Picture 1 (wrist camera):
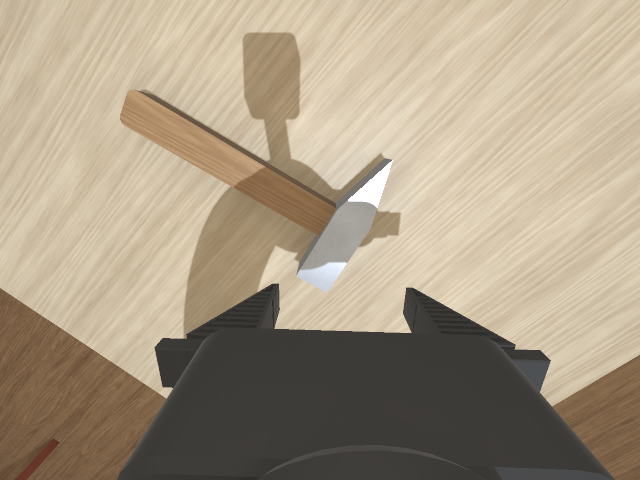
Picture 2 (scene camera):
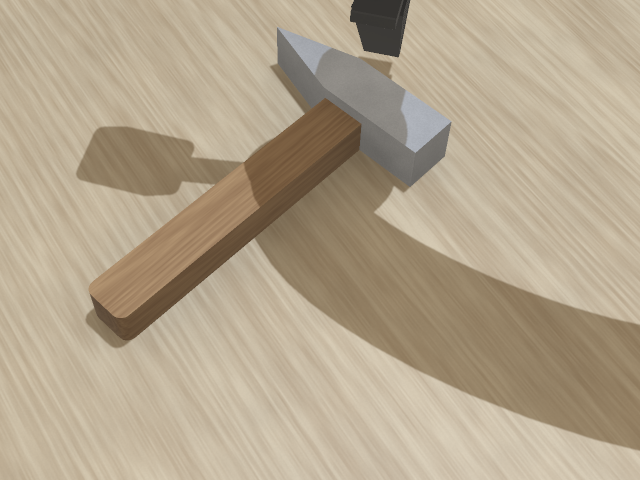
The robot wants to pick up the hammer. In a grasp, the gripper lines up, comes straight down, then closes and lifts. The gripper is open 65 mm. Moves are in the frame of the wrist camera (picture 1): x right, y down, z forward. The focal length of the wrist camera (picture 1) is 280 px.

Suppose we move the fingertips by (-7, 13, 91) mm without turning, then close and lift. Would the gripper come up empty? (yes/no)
yes

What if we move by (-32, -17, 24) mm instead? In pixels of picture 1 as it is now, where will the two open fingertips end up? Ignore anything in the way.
(232, 260) and (339, 263)

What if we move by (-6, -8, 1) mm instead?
(268, 281) and (392, 285)
